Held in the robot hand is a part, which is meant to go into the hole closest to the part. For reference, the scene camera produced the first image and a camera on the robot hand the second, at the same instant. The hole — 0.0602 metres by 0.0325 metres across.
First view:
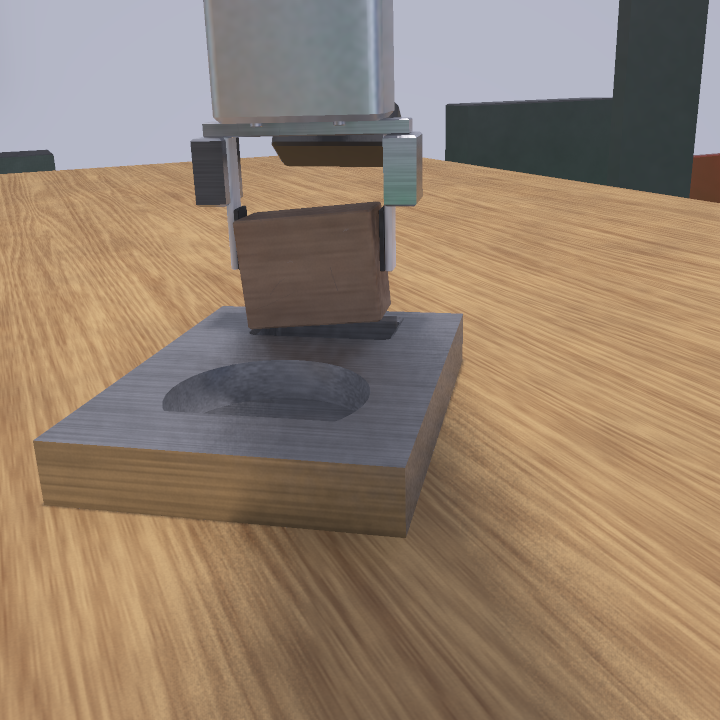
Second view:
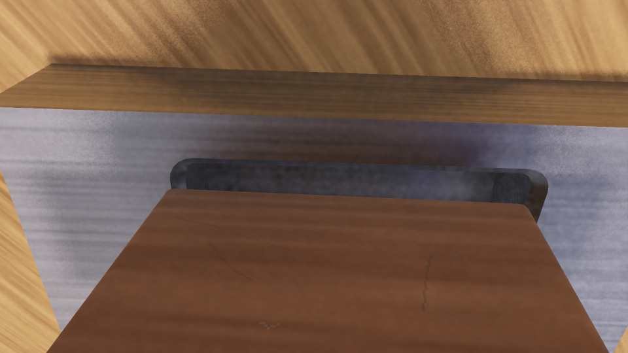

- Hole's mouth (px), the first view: (328, 325)
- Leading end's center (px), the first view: (321, 316)
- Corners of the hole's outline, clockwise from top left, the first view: (252, 333), (275, 313), (400, 317), (387, 338)
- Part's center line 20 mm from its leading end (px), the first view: (315, 272)
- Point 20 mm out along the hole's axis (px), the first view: (326, 281)
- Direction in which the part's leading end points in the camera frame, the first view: [0.11, 0.95, 0.28]
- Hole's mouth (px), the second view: (352, 249)
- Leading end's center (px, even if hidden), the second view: (339, 268)
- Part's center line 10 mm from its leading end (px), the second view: (335, 310)
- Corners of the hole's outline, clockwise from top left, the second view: (180, 168), (539, 179), (495, 316), (199, 306)
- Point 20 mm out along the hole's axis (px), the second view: (360, 337)
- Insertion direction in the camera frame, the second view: [0.02, -0.51, 0.86]
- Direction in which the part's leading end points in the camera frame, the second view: [0.10, -0.48, 0.87]
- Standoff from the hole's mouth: 4.2 mm
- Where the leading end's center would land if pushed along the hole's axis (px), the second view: (338, 253)
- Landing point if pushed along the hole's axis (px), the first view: (321, 325)
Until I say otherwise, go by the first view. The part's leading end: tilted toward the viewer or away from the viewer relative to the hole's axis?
Toward
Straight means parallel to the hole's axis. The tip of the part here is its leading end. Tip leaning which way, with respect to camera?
Toward the camera.
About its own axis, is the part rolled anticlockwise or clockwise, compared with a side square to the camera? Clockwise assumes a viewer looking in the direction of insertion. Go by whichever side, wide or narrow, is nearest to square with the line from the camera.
Clockwise
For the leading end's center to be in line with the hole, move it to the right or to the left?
Right
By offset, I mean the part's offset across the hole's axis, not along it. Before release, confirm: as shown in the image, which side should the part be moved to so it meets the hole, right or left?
Right
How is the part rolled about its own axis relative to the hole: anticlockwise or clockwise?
Anticlockwise
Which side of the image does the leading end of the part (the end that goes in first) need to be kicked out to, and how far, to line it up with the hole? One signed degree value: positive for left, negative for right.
4°
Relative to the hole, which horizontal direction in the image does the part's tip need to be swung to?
Left
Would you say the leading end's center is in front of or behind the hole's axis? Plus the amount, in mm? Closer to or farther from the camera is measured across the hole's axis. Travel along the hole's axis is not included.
0.4 mm in front
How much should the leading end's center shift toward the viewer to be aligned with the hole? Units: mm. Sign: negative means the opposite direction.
-0.4
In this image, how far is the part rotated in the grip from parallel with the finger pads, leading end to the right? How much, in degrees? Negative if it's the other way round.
+5
